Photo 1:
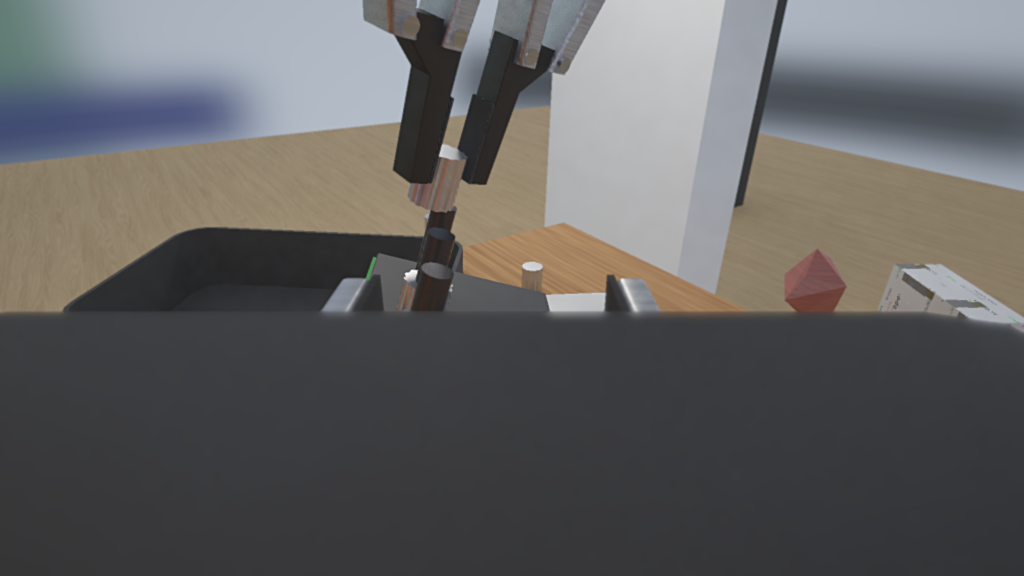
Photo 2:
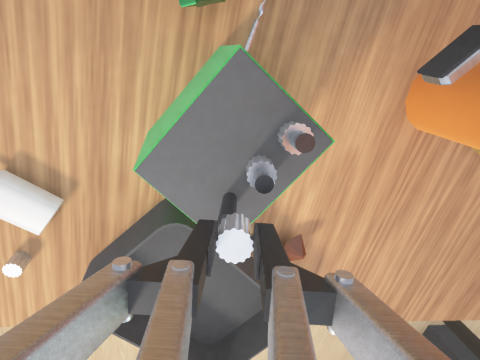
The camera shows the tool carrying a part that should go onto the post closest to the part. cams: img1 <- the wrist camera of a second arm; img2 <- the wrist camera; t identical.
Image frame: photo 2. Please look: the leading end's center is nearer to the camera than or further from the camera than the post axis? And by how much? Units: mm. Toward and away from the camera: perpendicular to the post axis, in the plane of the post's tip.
2 mm further
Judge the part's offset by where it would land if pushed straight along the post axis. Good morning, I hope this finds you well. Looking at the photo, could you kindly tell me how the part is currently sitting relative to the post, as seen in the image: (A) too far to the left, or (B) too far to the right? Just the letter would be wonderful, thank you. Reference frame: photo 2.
B
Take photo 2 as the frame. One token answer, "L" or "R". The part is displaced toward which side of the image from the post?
R
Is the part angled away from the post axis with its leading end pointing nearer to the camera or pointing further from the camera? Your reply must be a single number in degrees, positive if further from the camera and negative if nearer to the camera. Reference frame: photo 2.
1
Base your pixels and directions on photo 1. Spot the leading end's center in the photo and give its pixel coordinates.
(430, 201)
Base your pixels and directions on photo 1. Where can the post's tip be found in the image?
(444, 205)
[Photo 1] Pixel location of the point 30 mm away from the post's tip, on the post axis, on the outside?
(469, 112)
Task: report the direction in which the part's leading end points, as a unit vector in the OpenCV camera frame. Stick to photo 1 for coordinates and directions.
[-0.31, 0.84, 0.44]
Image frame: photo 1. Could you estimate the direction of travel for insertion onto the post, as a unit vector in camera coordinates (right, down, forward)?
[-0.29, 0.86, 0.43]
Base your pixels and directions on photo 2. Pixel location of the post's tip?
(226, 222)
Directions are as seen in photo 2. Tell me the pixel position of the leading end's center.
(235, 228)
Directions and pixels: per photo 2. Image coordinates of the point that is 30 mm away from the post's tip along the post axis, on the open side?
(221, 258)
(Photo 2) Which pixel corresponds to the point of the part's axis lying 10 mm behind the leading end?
(235, 238)
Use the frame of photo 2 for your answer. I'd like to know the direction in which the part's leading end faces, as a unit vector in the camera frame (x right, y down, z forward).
[0.01, -0.22, 0.97]
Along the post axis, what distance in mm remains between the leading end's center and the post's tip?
0 mm
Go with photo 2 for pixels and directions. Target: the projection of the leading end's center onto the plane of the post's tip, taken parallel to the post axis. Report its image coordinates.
(235, 228)
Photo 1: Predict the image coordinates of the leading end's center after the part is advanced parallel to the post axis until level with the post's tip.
(430, 202)
